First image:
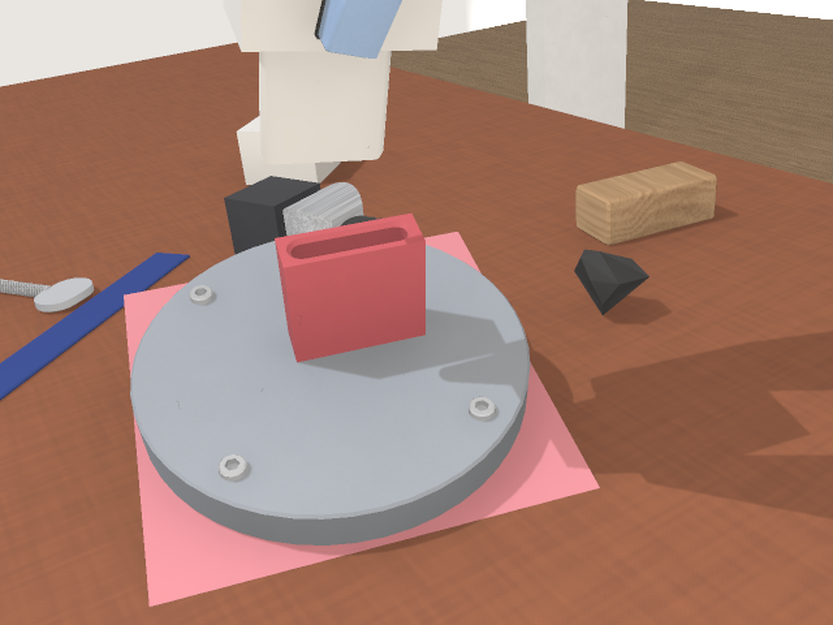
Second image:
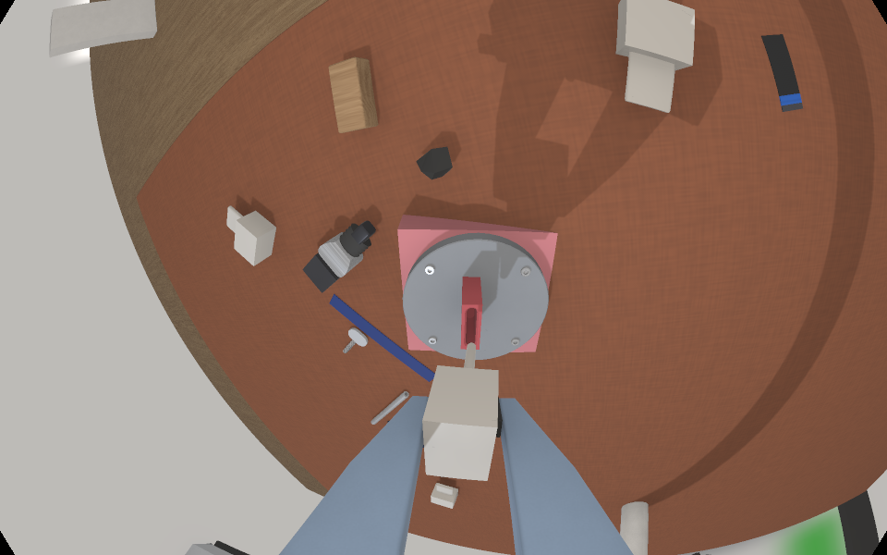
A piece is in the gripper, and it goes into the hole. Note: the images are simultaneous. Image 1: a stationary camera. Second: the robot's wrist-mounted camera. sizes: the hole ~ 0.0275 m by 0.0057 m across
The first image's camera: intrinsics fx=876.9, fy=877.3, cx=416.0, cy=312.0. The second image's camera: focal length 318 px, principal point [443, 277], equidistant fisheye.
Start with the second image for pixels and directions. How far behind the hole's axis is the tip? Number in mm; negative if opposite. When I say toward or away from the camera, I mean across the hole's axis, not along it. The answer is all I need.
+4.5
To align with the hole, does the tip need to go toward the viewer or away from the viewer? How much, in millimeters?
toward, 4.5 mm
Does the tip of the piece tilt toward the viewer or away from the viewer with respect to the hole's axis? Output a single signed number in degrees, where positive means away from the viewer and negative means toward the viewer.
+8
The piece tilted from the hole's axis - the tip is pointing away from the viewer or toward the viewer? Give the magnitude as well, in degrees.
away, 8°
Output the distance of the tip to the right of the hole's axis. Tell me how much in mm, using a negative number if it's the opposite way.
-0.5
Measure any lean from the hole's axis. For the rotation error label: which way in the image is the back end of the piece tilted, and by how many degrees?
Left, 5°
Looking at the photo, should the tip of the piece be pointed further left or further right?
It should be pointed further left.
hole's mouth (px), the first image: [349, 239]
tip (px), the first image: [322, 157]
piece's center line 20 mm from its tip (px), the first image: [325, 65]
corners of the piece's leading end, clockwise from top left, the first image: [262, 155], [375, 150], [380, 159], [266, 164]
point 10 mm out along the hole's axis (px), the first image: [347, 203]
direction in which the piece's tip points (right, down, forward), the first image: [-0.10, 0.81, 0.58]
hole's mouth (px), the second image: [471, 328]
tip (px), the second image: [470, 362]
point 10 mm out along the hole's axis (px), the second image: [471, 340]
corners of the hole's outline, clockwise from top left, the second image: [466, 309], [477, 309], [474, 345], [465, 345]
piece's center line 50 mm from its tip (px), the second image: [460, 436]
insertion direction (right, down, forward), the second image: [0.06, -0.50, 0.86]
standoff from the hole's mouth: 22.7 mm
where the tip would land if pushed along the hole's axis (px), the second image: [470, 334]
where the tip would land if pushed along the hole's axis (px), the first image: [330, 242]
